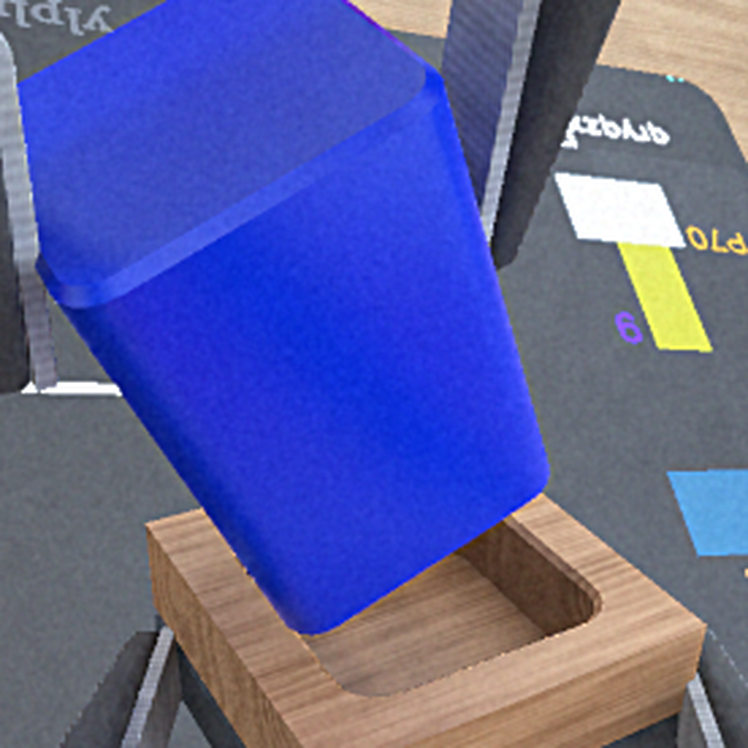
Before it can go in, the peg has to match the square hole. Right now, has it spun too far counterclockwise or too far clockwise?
clockwise

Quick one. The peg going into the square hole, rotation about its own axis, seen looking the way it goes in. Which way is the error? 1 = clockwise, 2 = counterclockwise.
1

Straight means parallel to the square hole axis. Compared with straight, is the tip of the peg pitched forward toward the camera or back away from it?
The tip is pitched back away from the camera.

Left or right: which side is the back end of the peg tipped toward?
Left

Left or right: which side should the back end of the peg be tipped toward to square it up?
Right

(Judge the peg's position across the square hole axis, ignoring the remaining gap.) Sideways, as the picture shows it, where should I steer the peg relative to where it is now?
Further right

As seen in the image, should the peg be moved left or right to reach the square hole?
Right
